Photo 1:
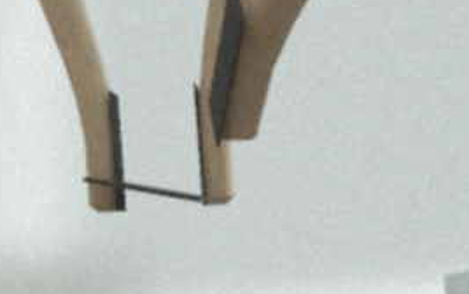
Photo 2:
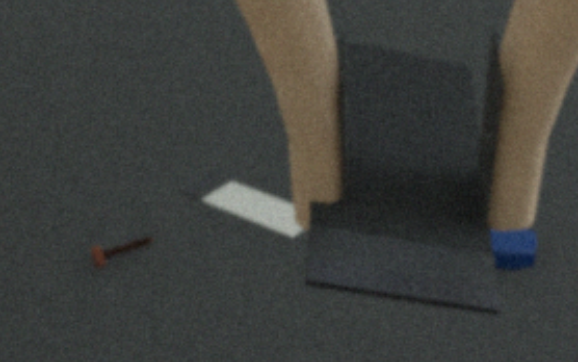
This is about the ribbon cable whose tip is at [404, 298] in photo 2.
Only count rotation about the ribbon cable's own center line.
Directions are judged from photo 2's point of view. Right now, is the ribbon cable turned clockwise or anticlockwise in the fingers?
Clockwise
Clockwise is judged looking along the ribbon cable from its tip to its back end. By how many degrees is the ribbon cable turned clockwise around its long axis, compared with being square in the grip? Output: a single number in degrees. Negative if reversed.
14
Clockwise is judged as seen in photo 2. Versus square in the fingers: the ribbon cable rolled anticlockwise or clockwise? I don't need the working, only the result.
Clockwise
